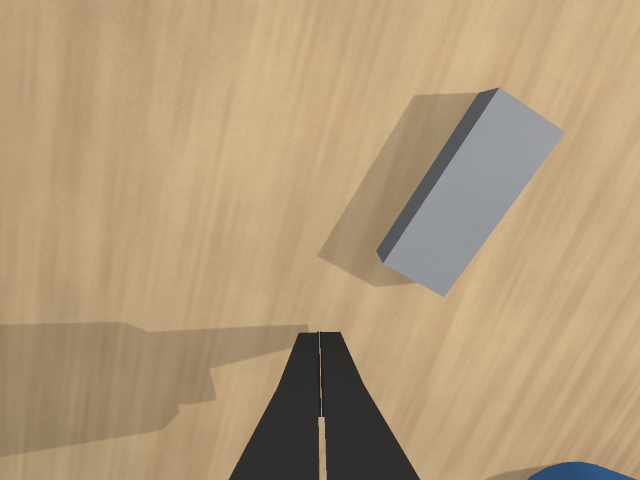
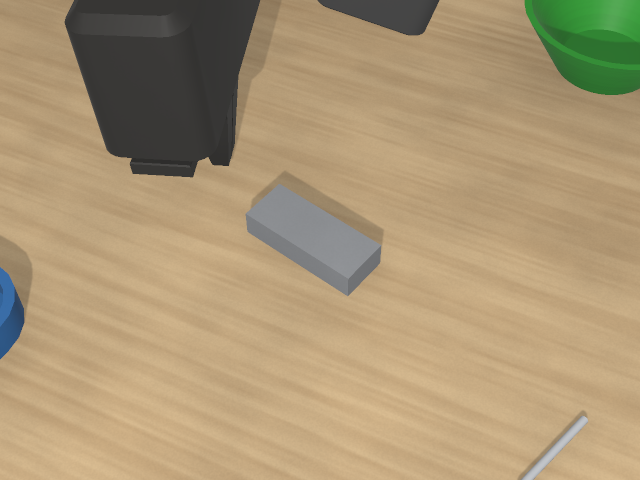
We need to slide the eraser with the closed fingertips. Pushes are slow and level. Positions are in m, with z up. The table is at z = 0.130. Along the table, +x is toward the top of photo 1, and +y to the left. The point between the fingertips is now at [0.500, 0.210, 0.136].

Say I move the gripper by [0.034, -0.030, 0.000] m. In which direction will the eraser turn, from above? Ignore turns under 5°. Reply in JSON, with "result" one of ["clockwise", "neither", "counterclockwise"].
{"result": "neither"}
